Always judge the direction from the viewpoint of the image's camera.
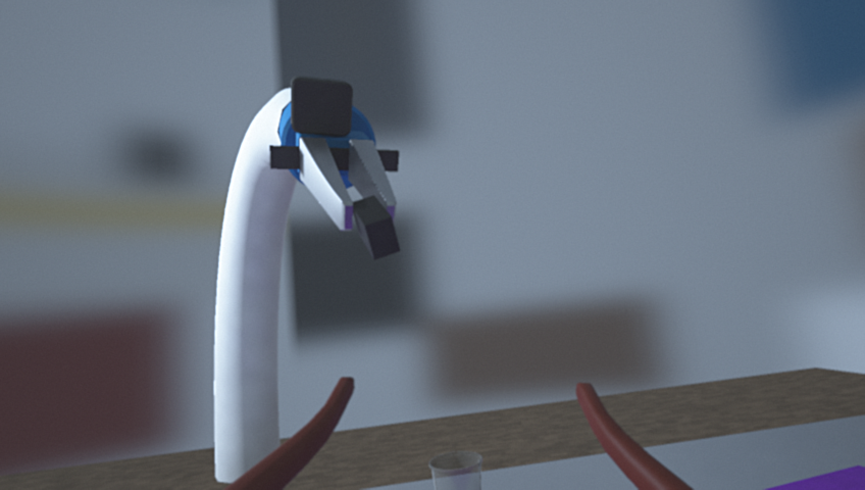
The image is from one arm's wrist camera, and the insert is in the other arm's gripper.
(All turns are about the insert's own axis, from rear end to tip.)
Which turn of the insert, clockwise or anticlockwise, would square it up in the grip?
Clockwise
